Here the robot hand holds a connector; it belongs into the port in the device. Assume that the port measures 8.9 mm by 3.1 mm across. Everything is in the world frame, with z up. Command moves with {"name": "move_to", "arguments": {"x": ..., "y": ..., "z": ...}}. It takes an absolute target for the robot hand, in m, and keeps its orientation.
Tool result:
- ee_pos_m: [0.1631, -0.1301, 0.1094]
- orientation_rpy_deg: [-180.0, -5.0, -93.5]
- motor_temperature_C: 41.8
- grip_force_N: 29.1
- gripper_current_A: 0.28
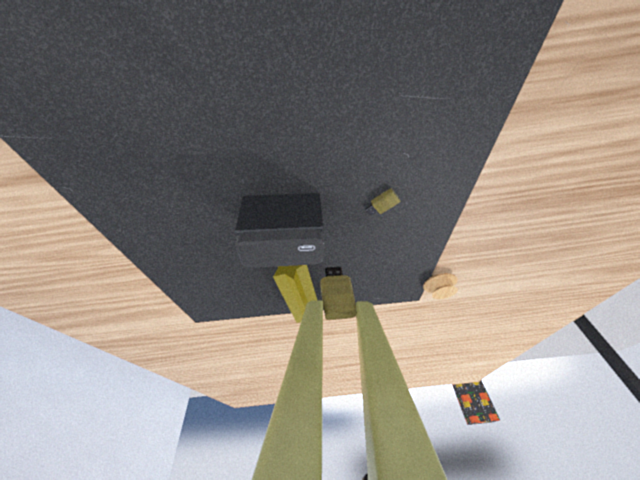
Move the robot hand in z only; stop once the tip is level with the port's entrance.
{"name": "move_to", "arguments": {"x": 0.1631, "y": -0.1301, "z": 0.0789}}

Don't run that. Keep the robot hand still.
{"name": "move_to", "arguments": {"x": 0.1631, "y": -0.1301, "z": 0.1094}}

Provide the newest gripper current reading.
0.28 A
